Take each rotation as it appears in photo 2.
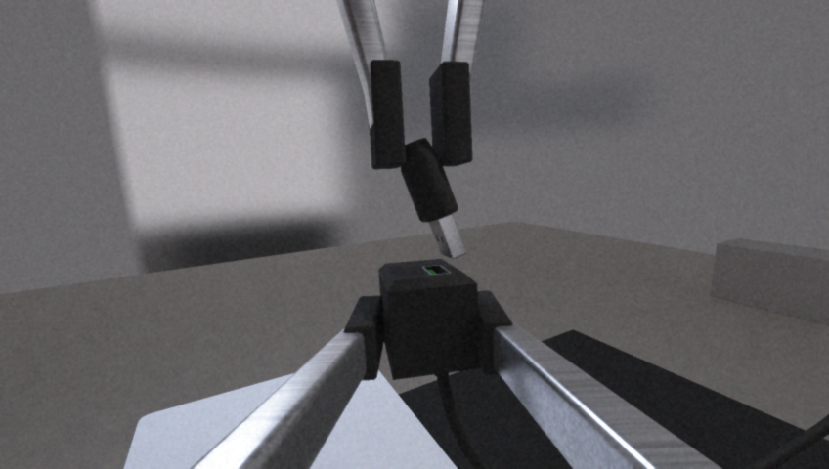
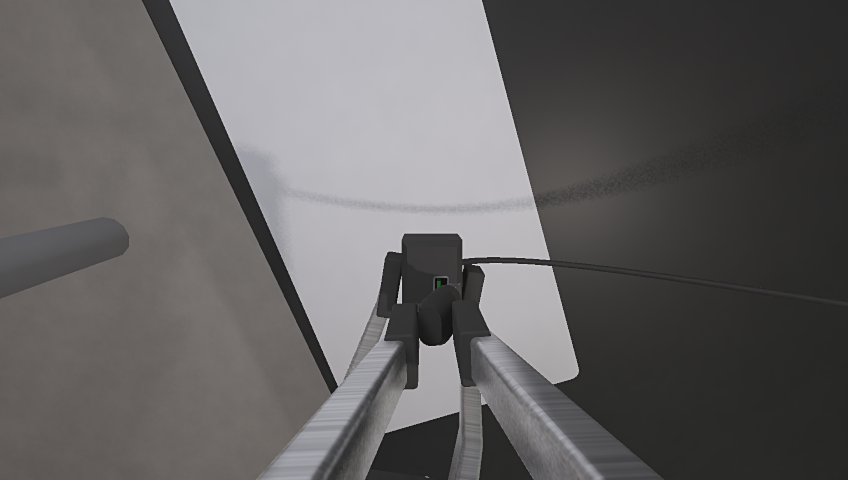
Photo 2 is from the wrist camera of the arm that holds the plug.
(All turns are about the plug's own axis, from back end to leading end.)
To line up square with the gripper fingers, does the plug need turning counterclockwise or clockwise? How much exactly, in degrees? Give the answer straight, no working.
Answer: 0.3 degrees counterclockwise
